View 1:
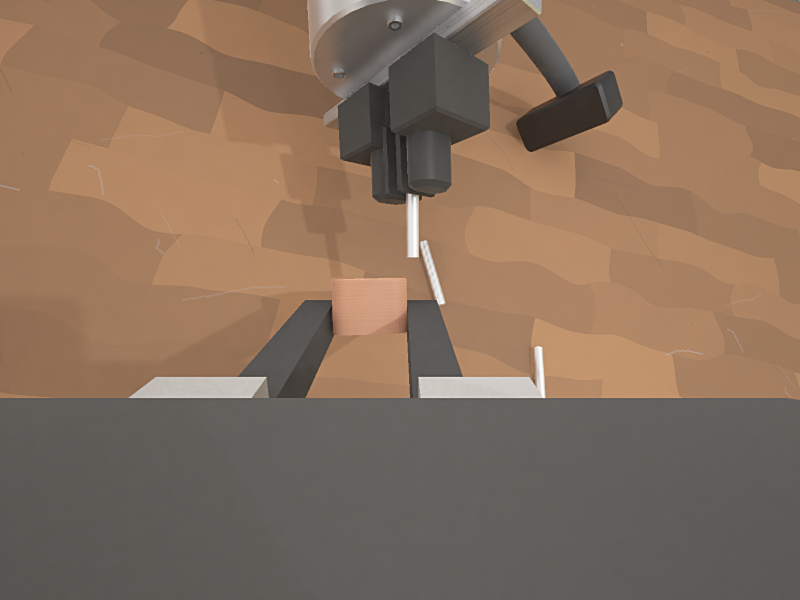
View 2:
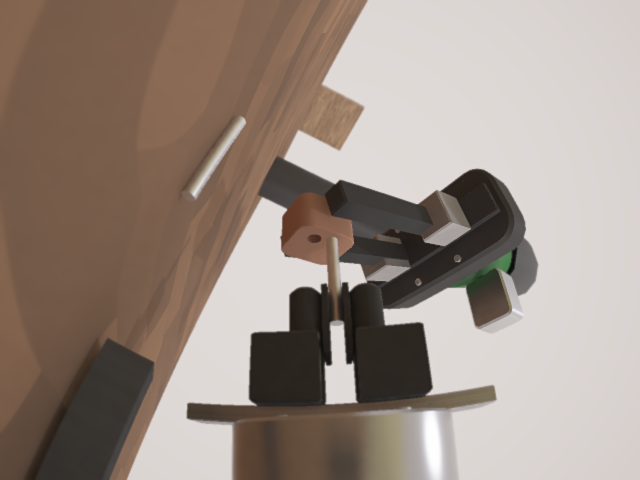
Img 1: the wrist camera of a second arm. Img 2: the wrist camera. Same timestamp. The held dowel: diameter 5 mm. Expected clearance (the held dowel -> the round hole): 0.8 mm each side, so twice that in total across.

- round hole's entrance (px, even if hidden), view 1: (382, 279)
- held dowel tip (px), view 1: (412, 257)
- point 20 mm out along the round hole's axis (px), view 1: (380, 228)
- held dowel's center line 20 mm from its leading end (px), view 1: (412, 206)
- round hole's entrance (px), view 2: (314, 238)
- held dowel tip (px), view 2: (331, 240)
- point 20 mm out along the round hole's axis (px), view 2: (315, 277)
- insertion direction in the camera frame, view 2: [-0.03, -0.81, 0.58]
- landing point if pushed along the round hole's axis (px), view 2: (330, 224)
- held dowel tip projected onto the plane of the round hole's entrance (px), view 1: (413, 278)

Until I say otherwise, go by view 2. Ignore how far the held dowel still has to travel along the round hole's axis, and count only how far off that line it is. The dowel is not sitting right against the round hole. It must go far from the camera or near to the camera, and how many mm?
Far from the camera, by 9.8 mm.

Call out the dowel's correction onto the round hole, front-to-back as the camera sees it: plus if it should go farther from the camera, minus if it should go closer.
+9.8 mm

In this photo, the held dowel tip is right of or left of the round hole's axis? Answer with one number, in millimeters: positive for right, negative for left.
+7.4

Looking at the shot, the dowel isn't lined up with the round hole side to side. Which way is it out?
Right
